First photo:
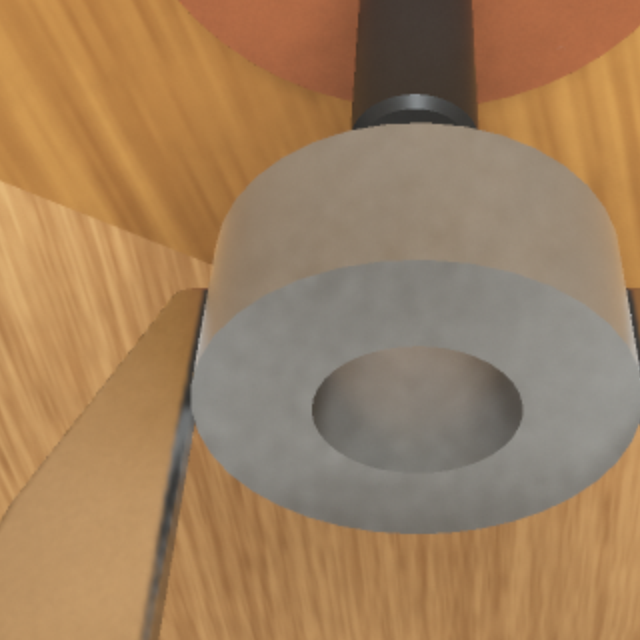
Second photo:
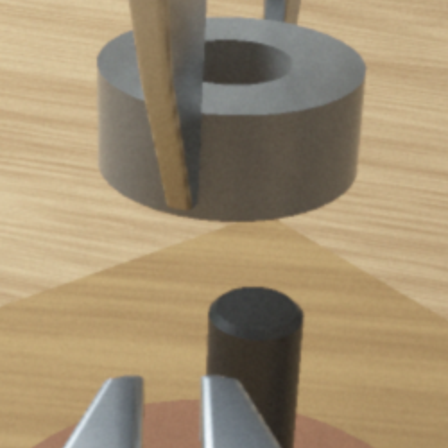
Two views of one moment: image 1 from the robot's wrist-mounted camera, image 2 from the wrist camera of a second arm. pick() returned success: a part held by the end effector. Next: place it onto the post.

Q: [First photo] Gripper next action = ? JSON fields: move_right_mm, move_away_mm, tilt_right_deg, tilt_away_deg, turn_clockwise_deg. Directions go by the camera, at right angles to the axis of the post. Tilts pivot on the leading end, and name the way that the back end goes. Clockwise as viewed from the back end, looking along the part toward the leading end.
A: {"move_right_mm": -0.4, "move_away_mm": 7.0, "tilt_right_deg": 0, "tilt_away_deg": 0, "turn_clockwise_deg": 0}
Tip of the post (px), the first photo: (414, 150)
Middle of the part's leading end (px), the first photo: (417, 273)
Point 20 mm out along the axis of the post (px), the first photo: (414, 262)
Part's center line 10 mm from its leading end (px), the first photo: (417, 344)
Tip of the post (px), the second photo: (256, 307)
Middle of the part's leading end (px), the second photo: (227, 161)
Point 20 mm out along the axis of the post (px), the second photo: (262, 210)
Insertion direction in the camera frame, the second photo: [-0.02, 0.90, 0.44]
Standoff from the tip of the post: 28 mm
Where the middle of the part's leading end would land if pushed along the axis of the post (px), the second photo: (220, 298)
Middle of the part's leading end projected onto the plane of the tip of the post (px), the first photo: (418, 110)
